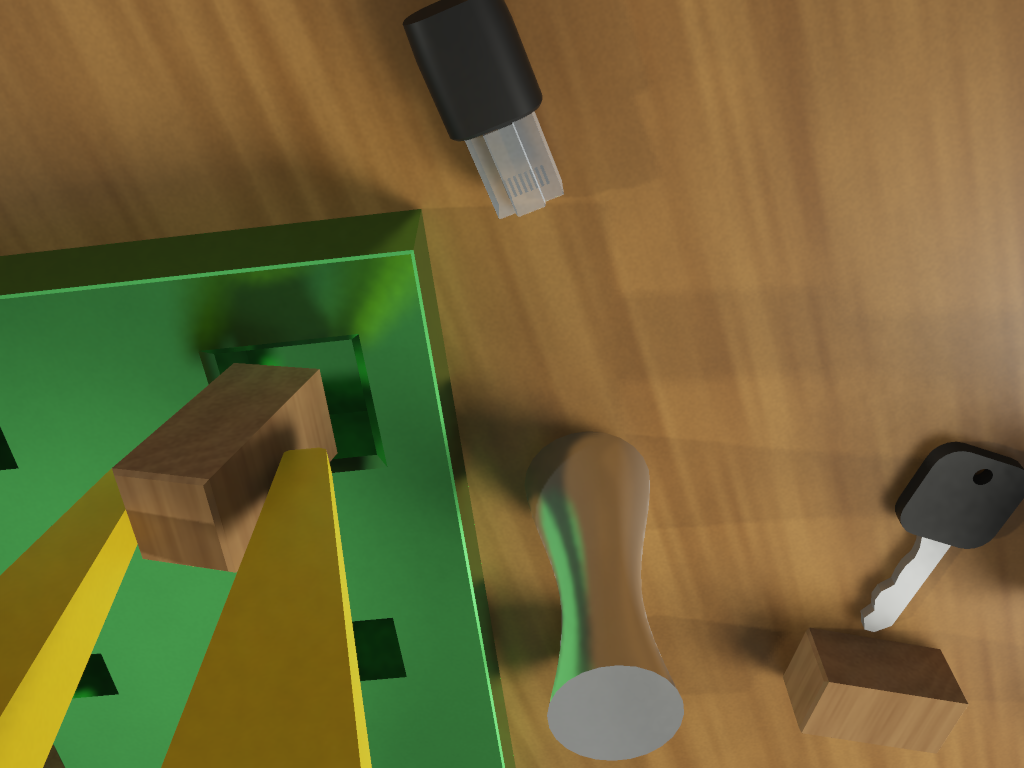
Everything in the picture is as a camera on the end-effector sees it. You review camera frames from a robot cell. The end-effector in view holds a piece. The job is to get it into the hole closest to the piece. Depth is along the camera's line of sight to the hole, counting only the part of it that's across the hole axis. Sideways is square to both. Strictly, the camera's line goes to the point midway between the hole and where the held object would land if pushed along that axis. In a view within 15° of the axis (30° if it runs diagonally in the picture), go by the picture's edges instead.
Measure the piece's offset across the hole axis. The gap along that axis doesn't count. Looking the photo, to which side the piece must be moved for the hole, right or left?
Right

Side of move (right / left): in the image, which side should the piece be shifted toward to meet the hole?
Right

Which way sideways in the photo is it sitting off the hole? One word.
left

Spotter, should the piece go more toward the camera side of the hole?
No

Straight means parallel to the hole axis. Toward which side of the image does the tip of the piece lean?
Right
